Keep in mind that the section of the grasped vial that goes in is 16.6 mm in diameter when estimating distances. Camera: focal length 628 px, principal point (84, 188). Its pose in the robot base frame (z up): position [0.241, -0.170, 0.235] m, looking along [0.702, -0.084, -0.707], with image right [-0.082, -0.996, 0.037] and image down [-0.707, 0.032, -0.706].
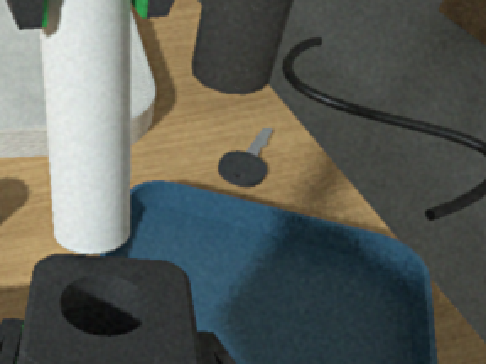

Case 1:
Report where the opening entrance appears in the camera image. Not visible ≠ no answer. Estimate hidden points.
(103, 303)
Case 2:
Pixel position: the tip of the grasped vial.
(92, 234)
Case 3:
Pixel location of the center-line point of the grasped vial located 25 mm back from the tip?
(88, 131)
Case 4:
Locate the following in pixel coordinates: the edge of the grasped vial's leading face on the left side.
(58, 234)
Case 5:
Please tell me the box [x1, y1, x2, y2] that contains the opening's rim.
[59, 274, 148, 336]
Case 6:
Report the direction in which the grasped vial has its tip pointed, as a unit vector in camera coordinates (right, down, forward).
[0.03, 0.87, 0.50]
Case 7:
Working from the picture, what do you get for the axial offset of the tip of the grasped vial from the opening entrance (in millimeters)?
1.4
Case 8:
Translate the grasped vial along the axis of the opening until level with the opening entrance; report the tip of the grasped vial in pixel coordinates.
(91, 239)
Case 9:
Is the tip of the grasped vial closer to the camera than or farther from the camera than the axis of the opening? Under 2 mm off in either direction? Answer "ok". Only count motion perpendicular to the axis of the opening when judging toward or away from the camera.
Farther
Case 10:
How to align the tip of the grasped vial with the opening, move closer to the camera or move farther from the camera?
Closer
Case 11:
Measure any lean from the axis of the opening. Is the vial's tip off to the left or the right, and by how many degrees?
The right, 5°
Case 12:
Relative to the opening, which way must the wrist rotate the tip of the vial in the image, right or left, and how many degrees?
Left, 5 degrees
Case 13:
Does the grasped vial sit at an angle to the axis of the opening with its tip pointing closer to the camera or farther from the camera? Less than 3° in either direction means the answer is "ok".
ok
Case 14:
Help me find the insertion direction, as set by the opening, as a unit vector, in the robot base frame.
[-0.22, 0.03, -0.98]
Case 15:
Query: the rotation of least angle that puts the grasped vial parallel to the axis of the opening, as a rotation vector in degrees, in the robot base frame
[5, -3, -1]
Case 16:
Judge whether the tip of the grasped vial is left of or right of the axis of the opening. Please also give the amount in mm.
3.6 mm left
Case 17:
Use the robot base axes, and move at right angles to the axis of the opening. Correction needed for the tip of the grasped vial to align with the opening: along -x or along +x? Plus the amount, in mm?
20.0 mm -x
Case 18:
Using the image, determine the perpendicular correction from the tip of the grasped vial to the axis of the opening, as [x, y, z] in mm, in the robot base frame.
[-20.0, -0.3, 4.4]
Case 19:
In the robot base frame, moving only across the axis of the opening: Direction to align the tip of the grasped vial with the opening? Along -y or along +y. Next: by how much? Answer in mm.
0.3 mm -y
